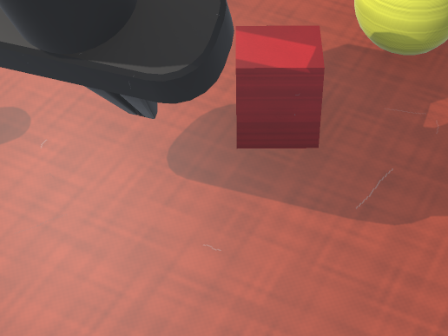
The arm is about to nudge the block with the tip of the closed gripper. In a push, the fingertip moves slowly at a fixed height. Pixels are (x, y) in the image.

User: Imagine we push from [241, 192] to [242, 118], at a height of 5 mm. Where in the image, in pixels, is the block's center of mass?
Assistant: [277, 87]

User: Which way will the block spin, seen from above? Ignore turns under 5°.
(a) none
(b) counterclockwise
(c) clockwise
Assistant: c
